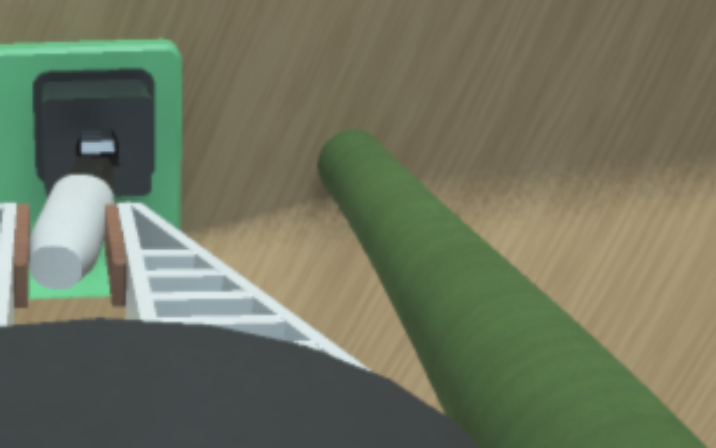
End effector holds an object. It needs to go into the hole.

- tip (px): [93, 175]
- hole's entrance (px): [97, 148]
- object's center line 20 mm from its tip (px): [75, 219]
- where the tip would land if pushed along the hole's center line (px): [89, 144]
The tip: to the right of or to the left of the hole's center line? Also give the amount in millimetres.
left, 1.6 mm
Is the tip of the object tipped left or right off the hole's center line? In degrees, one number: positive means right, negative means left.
10.8
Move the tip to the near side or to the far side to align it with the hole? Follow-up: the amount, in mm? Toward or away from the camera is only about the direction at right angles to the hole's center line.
far side, 1.0 mm
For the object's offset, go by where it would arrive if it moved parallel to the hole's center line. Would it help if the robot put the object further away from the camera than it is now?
Yes
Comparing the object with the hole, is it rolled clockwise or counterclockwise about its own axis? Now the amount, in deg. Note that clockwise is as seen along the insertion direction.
clockwise, 1.6°
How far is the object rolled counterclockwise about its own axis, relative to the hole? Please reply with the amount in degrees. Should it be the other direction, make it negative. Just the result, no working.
-1.6
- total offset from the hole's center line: 1.9 mm
